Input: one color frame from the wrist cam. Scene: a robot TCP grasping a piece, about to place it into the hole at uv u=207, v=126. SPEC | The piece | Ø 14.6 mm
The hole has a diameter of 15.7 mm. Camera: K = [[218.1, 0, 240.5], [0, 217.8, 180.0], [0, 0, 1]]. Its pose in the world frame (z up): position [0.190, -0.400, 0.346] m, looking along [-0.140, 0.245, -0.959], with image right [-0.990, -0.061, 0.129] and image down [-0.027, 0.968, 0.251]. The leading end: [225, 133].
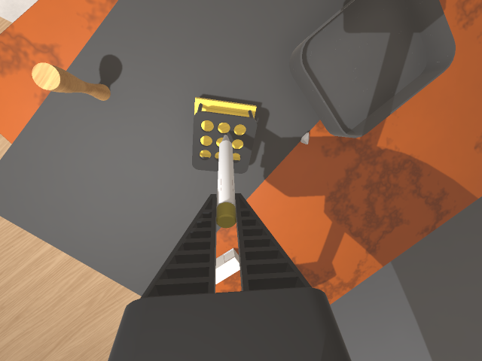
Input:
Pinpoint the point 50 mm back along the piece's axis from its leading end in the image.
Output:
[225, 155]
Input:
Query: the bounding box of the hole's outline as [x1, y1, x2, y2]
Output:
[201, 120, 213, 132]
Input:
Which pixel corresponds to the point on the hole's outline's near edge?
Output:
[207, 120]
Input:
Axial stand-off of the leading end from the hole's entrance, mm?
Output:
Unclear from this far: roughly 0 to 25 mm. A closer look would help.
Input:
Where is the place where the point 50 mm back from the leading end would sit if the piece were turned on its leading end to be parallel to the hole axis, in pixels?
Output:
[226, 153]
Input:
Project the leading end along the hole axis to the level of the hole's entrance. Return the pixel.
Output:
[225, 129]
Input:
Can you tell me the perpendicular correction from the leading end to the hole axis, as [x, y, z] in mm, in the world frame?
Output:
[22.8, -2.5, 0.4]
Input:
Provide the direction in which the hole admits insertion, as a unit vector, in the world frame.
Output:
[-0.02, -0.37, -0.93]
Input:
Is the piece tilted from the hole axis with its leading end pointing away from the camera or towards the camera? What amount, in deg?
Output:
Towards, 2°
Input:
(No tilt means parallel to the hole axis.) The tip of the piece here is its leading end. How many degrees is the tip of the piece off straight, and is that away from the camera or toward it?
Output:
2°, toward the camera
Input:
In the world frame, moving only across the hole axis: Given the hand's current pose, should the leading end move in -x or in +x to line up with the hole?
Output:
+x
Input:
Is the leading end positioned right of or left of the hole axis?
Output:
Right
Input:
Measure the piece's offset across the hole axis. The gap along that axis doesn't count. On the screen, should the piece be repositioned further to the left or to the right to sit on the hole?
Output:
It should be repositioned further to the left.
